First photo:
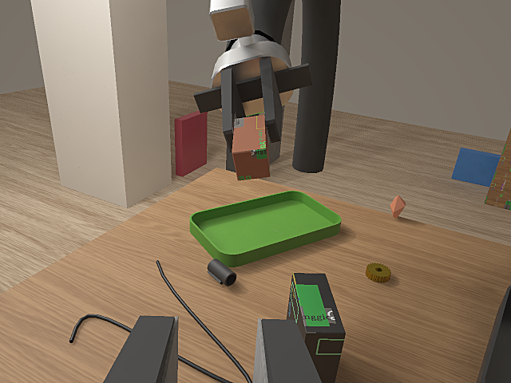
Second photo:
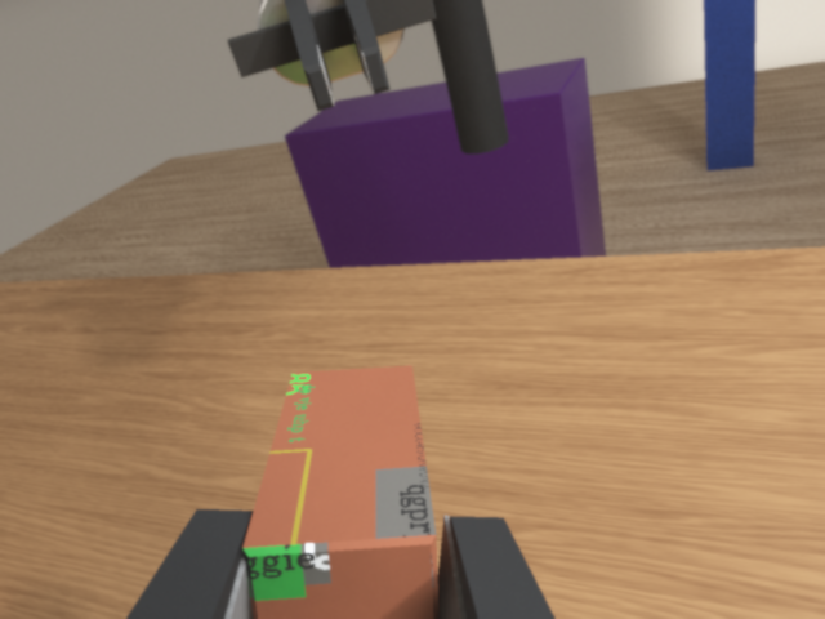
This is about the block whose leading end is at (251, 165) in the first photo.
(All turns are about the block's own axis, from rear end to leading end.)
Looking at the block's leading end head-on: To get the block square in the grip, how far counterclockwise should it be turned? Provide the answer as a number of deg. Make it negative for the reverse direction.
6
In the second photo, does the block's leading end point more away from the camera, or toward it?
Away
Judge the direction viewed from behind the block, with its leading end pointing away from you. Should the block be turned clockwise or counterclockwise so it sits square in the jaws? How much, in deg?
Clockwise, 6°
